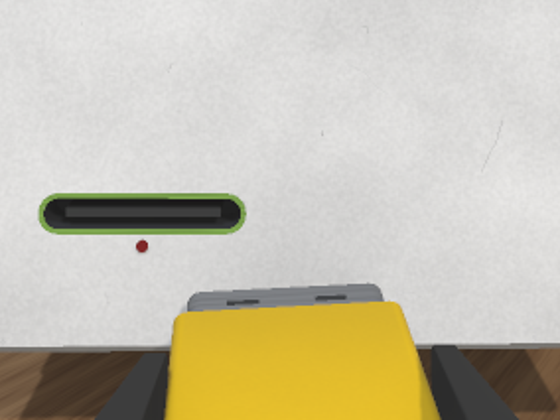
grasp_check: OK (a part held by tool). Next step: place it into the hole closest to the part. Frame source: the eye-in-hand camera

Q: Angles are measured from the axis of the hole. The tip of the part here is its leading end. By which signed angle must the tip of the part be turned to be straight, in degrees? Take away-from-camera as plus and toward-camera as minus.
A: +6°

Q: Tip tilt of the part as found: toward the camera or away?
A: As found, the tip is tilted 6° toward the camera.

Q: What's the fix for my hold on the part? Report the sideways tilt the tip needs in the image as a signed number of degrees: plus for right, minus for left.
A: 5°

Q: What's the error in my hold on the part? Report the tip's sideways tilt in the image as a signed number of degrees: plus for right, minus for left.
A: -5°

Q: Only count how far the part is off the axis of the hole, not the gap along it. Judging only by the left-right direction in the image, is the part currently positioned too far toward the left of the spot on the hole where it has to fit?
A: No

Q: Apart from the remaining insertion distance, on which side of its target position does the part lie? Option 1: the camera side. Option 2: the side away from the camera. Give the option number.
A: 2
